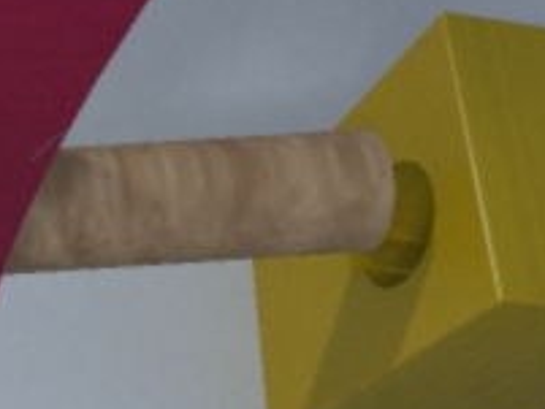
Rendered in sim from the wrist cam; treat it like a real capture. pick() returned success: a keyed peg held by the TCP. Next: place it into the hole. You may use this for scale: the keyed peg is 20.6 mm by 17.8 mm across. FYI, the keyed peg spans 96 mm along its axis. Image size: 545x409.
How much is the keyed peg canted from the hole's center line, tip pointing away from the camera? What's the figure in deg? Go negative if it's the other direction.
-3
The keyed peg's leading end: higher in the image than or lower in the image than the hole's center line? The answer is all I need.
Higher
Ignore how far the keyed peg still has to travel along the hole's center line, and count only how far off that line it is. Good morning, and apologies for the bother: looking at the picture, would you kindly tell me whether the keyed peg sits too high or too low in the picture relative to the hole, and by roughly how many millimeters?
Too high, by 4 mm
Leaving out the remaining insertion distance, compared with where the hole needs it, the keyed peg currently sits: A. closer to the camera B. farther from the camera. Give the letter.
A
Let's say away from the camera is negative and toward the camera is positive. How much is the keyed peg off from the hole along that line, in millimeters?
+4 mm
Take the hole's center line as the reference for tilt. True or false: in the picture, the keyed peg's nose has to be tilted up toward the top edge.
False
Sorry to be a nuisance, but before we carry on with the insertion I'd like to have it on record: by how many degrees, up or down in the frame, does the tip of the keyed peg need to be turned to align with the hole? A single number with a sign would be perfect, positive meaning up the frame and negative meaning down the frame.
-11°
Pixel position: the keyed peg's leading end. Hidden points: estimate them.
[363, 190]
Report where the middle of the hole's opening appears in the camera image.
[394, 224]
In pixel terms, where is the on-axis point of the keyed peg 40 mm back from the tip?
[90, 207]
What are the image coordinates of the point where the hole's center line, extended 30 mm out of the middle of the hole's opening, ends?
[203, 199]
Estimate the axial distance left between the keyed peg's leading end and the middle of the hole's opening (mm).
8 mm
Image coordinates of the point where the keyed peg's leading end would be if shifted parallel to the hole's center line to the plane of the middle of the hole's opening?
[414, 197]
